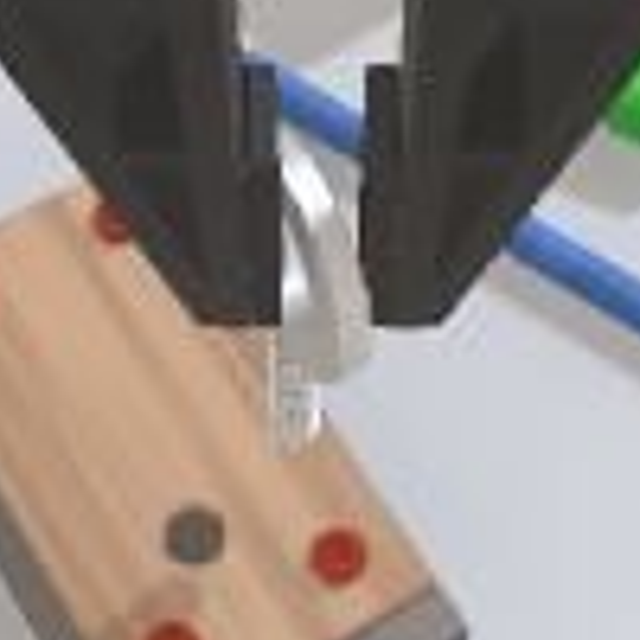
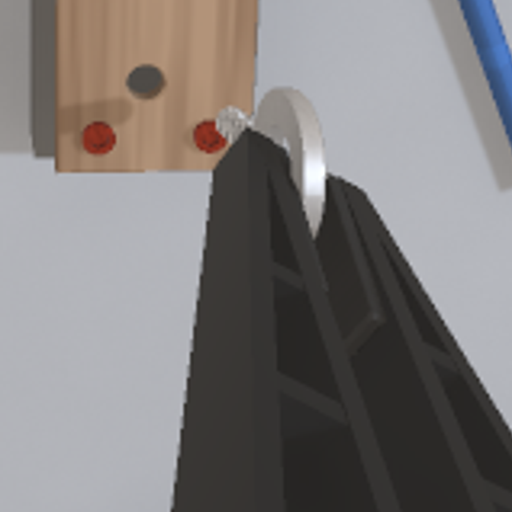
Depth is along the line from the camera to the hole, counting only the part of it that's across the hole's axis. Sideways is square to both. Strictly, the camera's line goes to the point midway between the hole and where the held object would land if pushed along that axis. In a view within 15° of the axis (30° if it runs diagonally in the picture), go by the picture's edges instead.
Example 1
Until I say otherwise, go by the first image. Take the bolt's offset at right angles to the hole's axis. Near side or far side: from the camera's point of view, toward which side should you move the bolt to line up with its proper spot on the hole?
Near side
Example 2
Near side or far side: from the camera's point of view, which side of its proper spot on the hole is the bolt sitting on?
Far side
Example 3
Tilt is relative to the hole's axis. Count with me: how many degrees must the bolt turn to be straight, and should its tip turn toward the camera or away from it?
10.8 degrees, away from the camera.
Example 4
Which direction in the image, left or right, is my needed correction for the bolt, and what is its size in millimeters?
Left, 8.3 mm
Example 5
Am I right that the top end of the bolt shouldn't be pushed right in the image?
Yes
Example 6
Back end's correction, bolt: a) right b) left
b
